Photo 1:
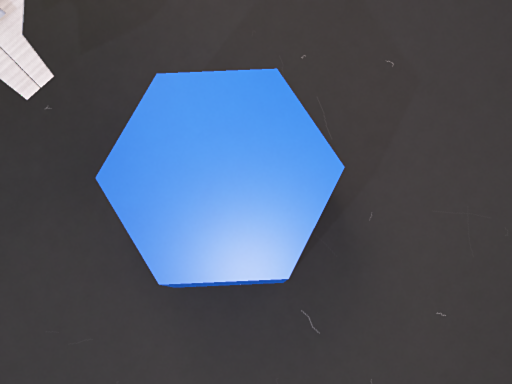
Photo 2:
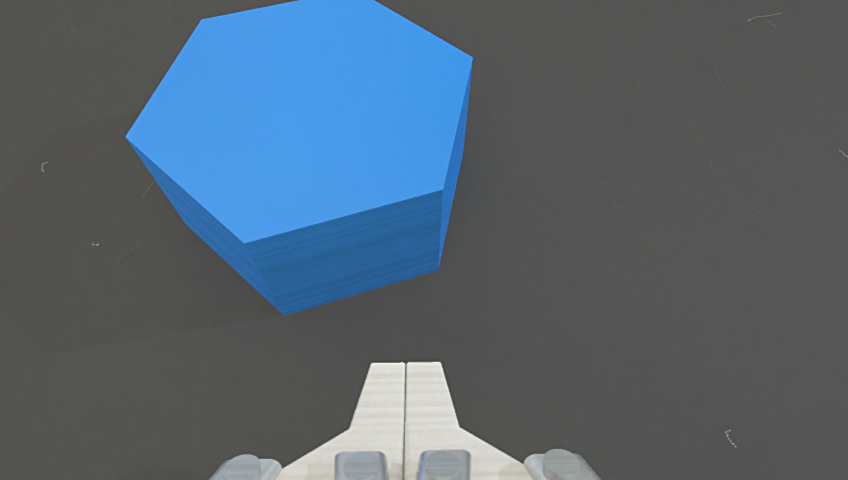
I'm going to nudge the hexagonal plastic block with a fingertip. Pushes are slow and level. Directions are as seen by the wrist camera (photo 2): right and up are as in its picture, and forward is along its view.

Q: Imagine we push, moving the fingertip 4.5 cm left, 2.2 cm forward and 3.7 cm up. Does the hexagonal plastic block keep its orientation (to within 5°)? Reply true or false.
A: false

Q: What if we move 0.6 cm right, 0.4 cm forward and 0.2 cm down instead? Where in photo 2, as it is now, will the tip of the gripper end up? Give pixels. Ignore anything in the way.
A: (441, 419)

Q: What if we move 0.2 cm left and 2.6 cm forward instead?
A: (401, 379)

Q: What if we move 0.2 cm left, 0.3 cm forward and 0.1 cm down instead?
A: (394, 414)

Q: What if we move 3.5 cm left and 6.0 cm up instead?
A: (215, 87)
